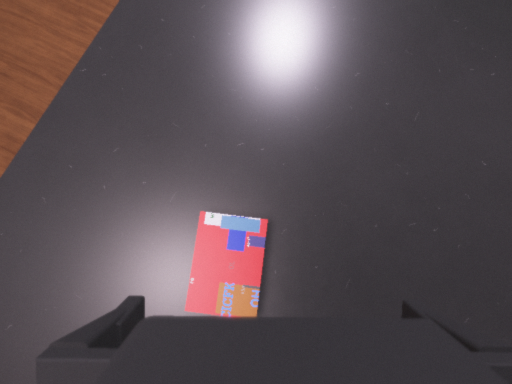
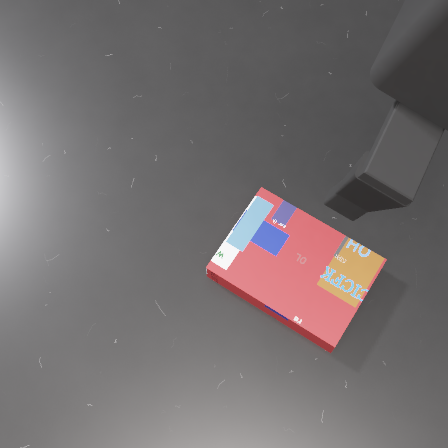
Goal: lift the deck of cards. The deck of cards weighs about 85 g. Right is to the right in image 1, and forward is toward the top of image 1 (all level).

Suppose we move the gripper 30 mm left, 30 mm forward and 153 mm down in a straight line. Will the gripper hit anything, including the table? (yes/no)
no
